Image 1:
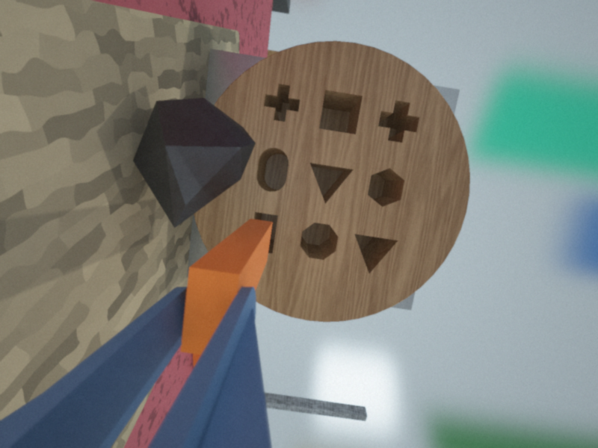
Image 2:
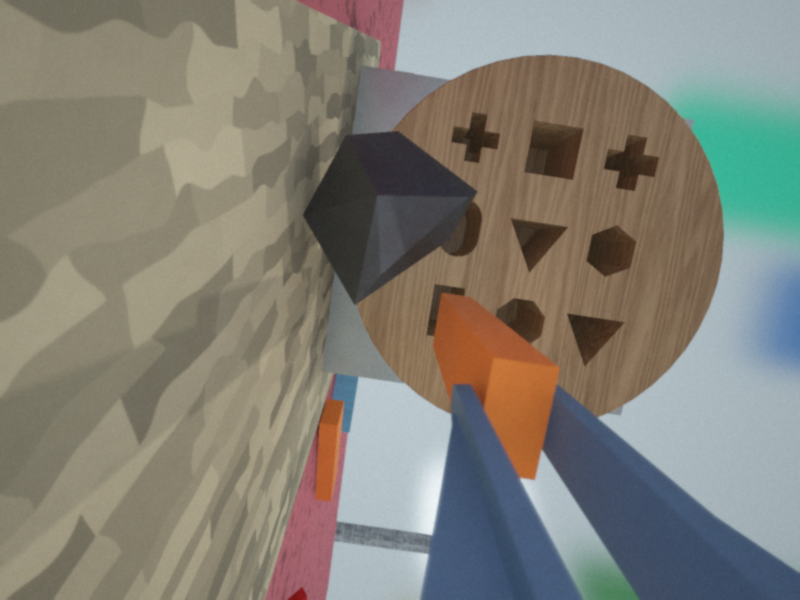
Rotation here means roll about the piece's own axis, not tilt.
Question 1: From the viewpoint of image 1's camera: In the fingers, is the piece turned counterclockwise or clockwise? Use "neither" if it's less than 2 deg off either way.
clockwise
